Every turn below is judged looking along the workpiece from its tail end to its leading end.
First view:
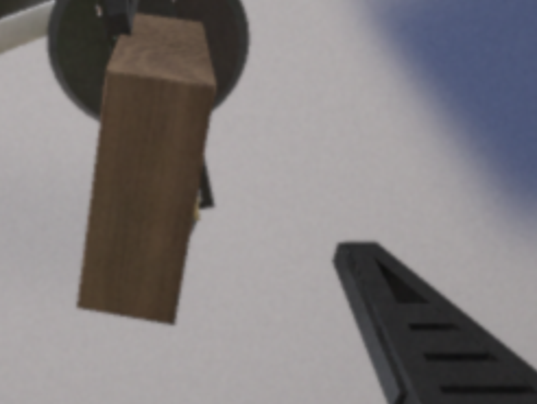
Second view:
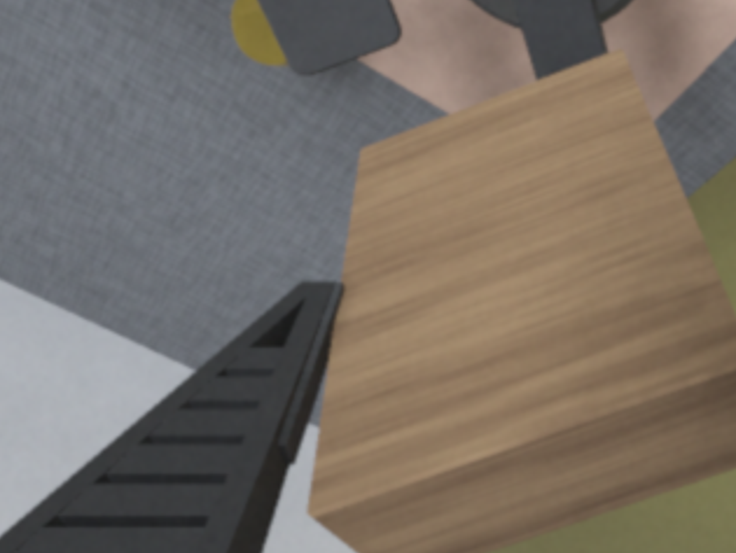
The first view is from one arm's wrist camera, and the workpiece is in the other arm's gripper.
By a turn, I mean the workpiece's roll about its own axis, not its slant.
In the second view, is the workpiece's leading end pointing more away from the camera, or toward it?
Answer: Away

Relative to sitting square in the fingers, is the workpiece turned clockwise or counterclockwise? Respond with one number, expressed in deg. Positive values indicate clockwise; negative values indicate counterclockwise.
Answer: -20

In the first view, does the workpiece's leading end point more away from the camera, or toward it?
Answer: Toward
